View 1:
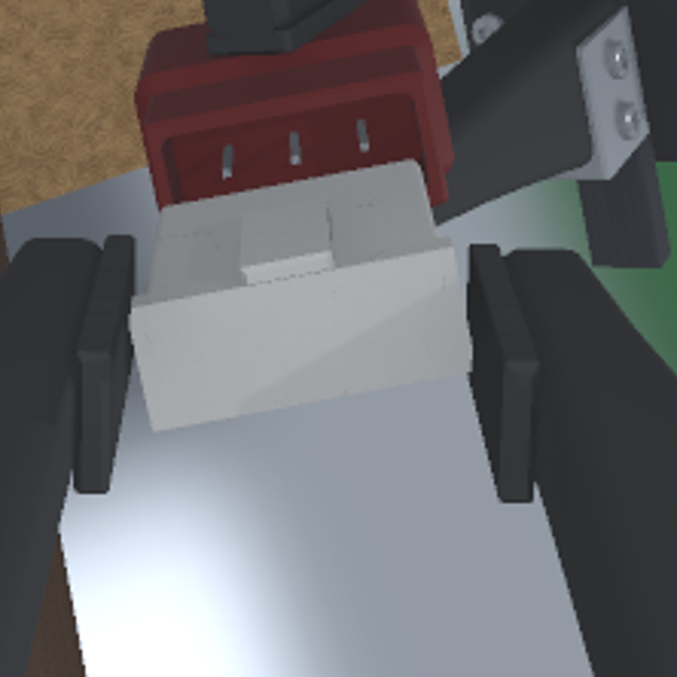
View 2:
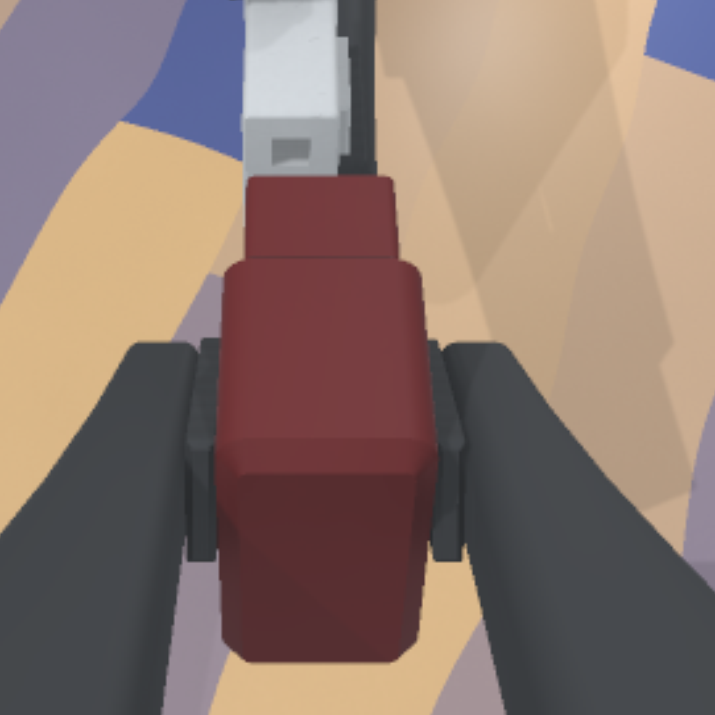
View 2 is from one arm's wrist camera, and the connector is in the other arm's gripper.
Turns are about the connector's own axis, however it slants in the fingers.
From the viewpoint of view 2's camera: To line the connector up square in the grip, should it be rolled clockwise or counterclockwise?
Counterclockwise
